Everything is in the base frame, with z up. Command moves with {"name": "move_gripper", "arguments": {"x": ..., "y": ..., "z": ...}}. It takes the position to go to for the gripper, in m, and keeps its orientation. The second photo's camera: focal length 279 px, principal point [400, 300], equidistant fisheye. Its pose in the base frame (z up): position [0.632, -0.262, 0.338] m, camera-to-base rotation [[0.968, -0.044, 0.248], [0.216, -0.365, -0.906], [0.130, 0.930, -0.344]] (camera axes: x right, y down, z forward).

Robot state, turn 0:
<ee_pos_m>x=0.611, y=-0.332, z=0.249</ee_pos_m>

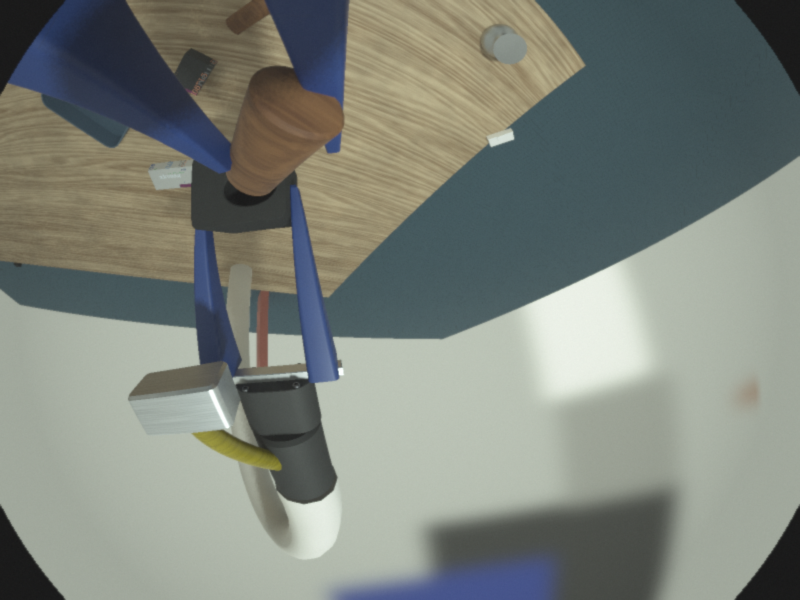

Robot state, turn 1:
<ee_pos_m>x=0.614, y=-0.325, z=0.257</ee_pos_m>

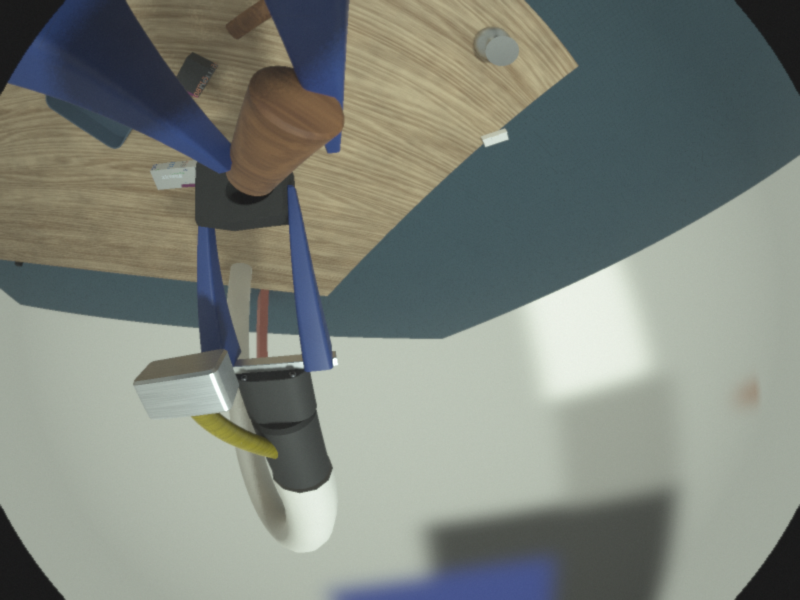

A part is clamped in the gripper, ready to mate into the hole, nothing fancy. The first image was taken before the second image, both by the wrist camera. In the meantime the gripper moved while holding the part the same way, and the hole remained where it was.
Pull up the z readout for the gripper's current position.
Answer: 0.257
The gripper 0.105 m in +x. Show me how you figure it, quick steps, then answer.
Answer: Now at x=0.614, y=-0.325, z=0.257
Move by x=0.105, y=0.000, z=0.000
x: 0.614 + 0.105 = 0.719
y: -0.325 + 0.000 = -0.325
z: 0.257 + 0.000 = 0.257
So: {"name": "move_gripper", "arguments": {"x": 0.719, "y": -0.325, "z": 0.257}}
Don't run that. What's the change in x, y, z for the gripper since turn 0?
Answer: x=0.003, y=0.007, z=0.008
